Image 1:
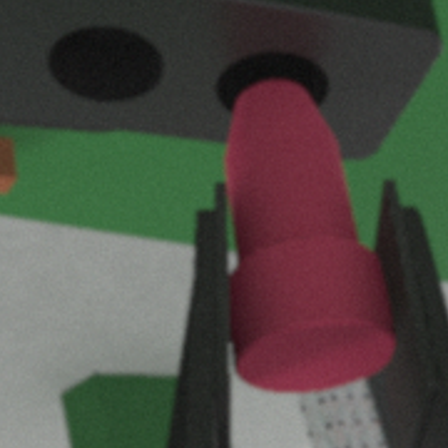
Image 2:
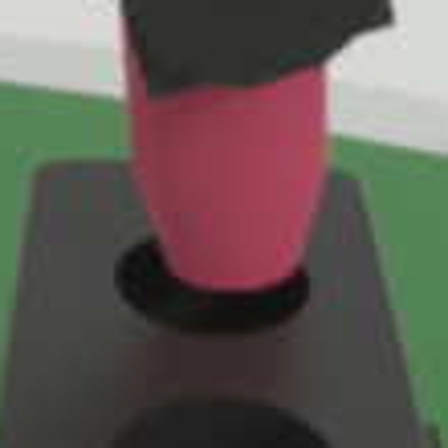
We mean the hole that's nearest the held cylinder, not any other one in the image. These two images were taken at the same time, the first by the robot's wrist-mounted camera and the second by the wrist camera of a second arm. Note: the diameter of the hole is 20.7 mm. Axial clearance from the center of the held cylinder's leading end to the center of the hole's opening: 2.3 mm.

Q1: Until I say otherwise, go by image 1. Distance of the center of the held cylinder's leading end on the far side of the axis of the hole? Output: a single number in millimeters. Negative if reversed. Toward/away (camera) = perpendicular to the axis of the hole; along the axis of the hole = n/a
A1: 2.1
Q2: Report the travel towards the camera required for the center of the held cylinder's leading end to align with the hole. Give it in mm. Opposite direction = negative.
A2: 2.1
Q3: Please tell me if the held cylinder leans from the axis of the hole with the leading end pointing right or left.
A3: Left
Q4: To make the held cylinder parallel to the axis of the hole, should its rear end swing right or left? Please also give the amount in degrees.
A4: 6° left
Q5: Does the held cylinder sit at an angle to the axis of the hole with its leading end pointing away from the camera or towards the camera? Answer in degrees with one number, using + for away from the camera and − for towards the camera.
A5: 4
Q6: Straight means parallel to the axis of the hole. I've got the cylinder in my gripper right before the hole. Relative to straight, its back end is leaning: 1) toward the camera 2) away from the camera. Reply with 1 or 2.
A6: 1
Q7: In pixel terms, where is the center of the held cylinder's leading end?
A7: [272, 106]
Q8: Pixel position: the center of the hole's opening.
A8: [272, 89]
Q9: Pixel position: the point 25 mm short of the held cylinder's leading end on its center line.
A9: [292, 219]
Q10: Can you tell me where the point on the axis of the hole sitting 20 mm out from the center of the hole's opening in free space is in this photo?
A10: [276, 182]
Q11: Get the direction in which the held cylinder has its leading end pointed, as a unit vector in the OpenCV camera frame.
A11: [-0.11, -0.80, 0.58]
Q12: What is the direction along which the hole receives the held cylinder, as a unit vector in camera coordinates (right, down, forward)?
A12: [-0.02, -0.85, 0.53]
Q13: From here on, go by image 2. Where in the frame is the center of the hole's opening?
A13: [212, 278]
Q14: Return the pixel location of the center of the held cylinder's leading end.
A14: [233, 257]
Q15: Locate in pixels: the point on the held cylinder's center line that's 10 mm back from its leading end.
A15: [230, 170]
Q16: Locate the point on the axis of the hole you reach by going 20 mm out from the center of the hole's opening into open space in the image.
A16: [224, 107]
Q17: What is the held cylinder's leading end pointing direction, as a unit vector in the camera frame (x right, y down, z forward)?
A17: [0.09, 0.79, 0.61]
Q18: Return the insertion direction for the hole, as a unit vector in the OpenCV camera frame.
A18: [0.00, 0.74, 0.67]
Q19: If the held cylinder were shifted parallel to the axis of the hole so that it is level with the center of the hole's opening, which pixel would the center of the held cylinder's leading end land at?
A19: [231, 276]
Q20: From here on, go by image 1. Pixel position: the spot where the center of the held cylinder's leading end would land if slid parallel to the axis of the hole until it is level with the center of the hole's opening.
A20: [272, 96]
